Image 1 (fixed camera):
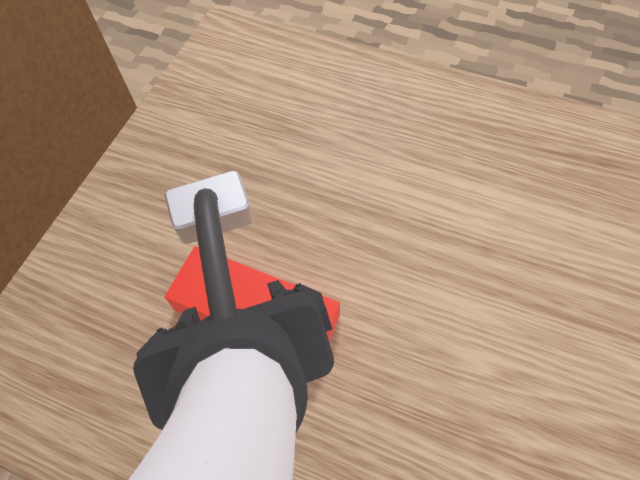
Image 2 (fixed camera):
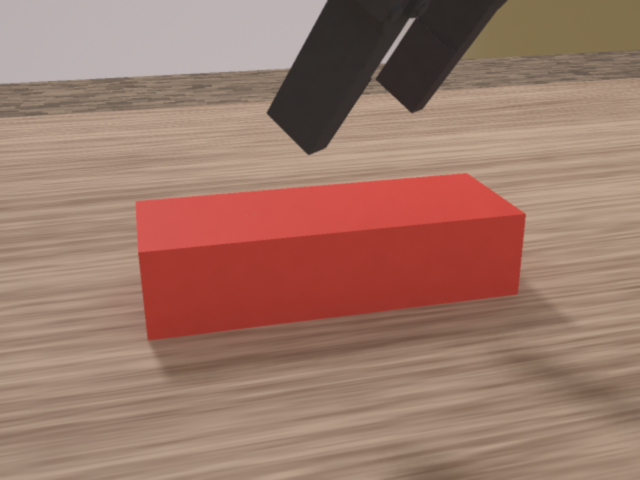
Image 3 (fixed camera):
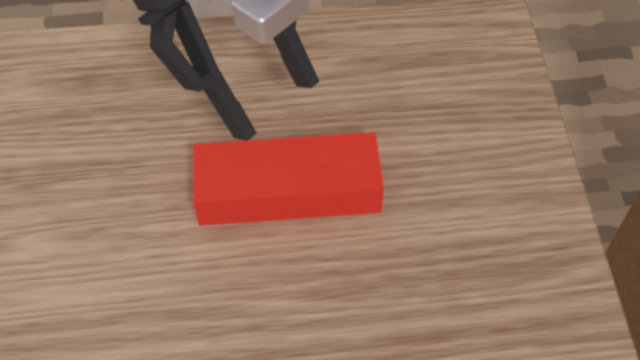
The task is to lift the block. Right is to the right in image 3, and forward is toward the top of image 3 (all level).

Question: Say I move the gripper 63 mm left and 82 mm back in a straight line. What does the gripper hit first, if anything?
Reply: Nothing
